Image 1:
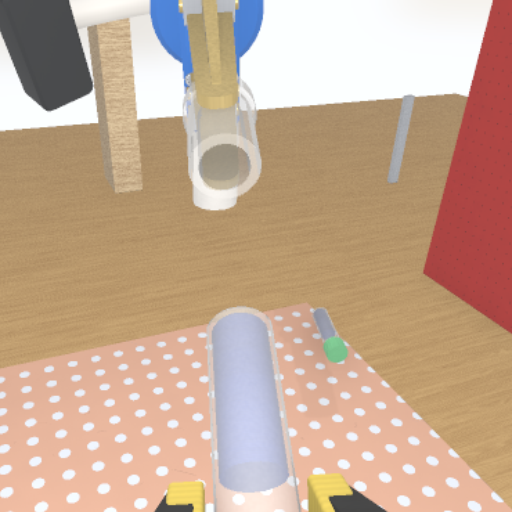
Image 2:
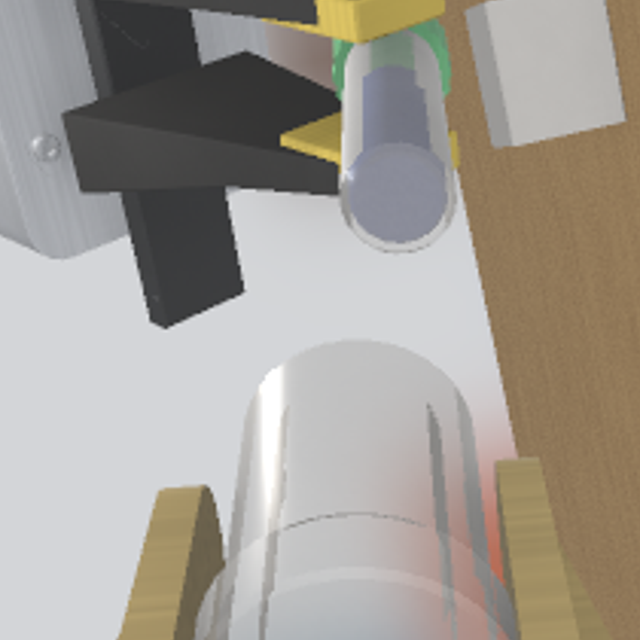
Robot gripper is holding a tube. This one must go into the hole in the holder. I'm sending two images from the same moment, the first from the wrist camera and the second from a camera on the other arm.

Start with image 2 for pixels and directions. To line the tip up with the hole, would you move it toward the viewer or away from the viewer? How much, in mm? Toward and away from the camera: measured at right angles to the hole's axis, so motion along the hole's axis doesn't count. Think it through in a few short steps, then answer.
Image 2: tip at [398, 202], hole at [359, 443]
Image 1: tip at [239, 326], hole at [224, 167]
Let g be the gap along the axis, d the offset away from image 2's camera, and s the offset to the right in image 2
s ≈ 4.7 mm
In image 2 it looks 29.9 mm out along the axis: 0.51 g - 0.86 d + 0.03 s = 29.9
In image 1 it looks -0.4 mm across the axis (right is positive): 1.0 d + 0.02 s = -0.4
Solving: g = 57.5 mm, d = -0.5 mm
Answer: 0.5 mm away
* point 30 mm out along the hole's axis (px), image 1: [231, 233]
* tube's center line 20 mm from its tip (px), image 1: [246, 403]
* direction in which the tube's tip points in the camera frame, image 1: [-0.05, -0.74, 0.67]
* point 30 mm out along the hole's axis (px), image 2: [360, 301]
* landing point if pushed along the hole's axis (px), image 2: [410, 437]
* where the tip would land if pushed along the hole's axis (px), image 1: [224, 182]

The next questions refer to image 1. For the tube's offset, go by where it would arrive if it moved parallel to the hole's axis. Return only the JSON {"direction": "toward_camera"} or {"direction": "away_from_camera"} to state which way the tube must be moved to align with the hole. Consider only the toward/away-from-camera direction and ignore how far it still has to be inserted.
{"direction": "toward_camera"}

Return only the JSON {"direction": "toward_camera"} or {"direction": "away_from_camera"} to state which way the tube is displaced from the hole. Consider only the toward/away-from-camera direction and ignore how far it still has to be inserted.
{"direction": "away_from_camera"}
